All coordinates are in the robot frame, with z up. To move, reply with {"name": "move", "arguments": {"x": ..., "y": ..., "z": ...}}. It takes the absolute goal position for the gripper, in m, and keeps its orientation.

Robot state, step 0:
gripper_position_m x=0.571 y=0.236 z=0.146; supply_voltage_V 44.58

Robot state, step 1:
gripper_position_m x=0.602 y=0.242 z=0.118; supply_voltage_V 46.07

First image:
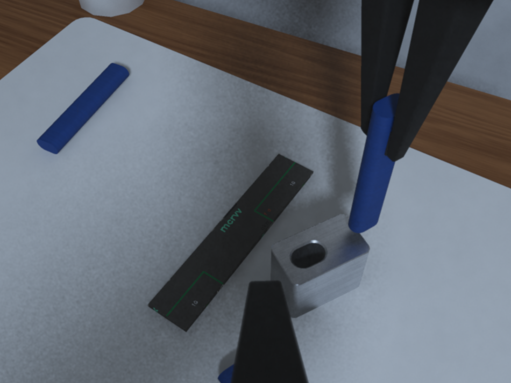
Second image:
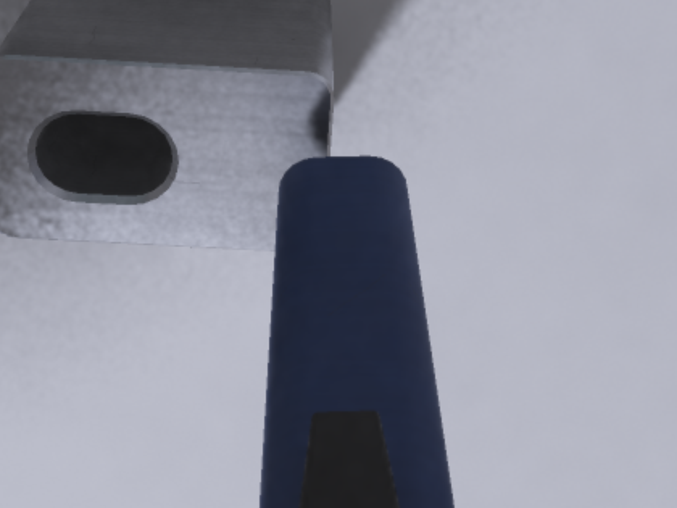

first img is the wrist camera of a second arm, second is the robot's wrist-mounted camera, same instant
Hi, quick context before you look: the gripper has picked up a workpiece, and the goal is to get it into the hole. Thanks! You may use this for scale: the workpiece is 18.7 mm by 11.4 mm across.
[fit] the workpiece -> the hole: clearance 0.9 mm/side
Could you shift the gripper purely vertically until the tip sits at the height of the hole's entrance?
{"name": "move", "arguments": {"x": 0.602, "y": 0.242, "z": 0.110}}
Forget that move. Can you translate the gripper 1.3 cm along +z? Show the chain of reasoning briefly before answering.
Now at x=0.602 y=0.242 z=0.118
Move by x=0.000 y=0.000 z=0.013
x: 0.602 + 0.000 = 0.602
y: 0.242 + 0.000 = 0.242
z: 0.118 + 0.013 = 0.131
=> {"name": "move", "arguments": {"x": 0.602, "y": 0.242, "z": 0.131}}
